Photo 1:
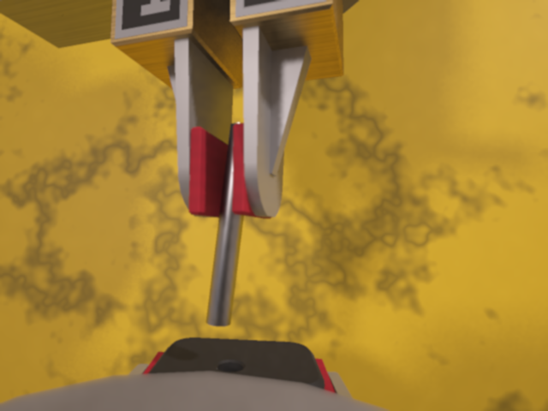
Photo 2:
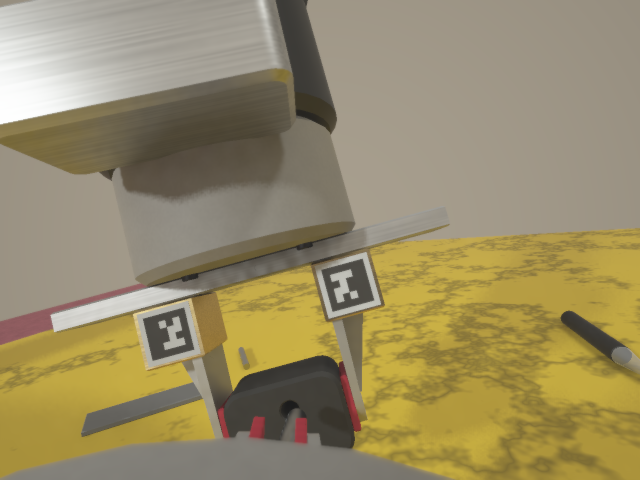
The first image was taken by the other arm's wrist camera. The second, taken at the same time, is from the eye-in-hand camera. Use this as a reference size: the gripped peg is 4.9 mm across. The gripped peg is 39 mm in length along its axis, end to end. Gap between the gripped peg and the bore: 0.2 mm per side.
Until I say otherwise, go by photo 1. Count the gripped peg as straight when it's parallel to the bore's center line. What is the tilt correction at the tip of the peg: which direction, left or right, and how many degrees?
Right, 3.2°

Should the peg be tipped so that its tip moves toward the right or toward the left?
Its tip should move toward the right.

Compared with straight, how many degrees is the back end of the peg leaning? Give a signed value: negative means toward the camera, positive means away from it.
-1.8°

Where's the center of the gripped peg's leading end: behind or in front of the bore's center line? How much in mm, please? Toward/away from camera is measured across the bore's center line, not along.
In front, 0.8 mm

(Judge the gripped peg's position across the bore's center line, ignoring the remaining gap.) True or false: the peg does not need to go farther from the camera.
False
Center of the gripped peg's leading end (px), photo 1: (218, 322)
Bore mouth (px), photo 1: (230, 365)
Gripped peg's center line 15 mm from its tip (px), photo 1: (227, 246)
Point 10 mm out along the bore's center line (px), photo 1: (233, 314)
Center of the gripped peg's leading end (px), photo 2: (296, 418)
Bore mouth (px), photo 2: (290, 410)
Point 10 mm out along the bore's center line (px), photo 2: (286, 428)
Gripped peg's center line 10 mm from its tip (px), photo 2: (291, 437)
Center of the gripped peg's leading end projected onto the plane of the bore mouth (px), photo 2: (299, 404)
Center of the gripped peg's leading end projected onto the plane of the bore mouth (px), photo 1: (215, 367)
